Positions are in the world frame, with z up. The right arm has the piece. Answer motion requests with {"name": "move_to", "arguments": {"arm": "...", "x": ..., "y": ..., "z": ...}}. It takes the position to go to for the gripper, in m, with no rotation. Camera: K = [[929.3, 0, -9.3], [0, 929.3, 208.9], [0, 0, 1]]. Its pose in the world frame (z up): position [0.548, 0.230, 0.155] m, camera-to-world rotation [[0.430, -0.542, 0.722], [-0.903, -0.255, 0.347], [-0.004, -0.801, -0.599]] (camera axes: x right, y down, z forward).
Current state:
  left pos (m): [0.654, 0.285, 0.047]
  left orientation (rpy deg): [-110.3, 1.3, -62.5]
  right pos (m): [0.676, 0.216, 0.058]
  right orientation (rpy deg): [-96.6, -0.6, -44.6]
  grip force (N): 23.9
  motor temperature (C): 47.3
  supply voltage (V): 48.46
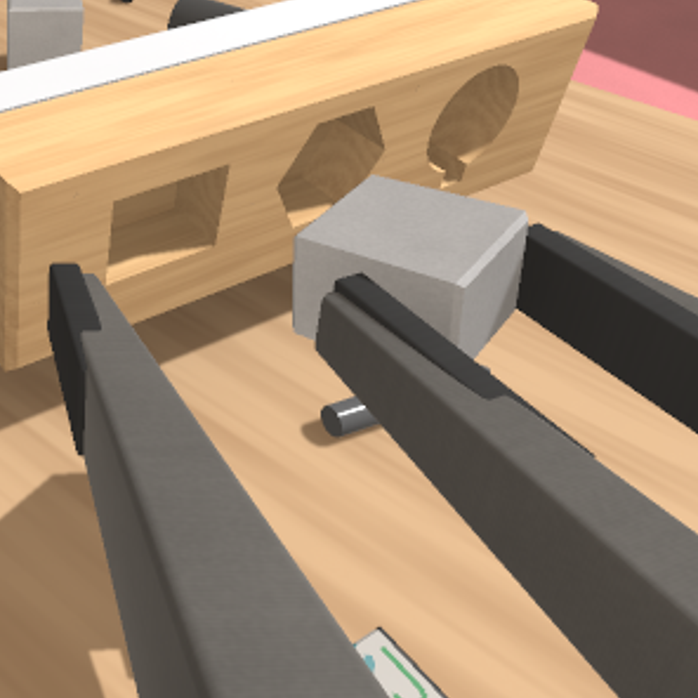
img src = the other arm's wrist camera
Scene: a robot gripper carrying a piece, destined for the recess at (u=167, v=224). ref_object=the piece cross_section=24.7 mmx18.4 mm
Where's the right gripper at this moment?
[0.676, 0.216, 0.058]

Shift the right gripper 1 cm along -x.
{"name": "move_to", "arguments": {"arm": "right", "x": 0.666, "y": 0.216, "z": 0.058}}

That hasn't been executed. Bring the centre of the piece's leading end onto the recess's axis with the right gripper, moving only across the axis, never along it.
{"name": "move_to", "arguments": {"arm": "right", "x": 0.667, "y": 0.223, "z": 0.049}}
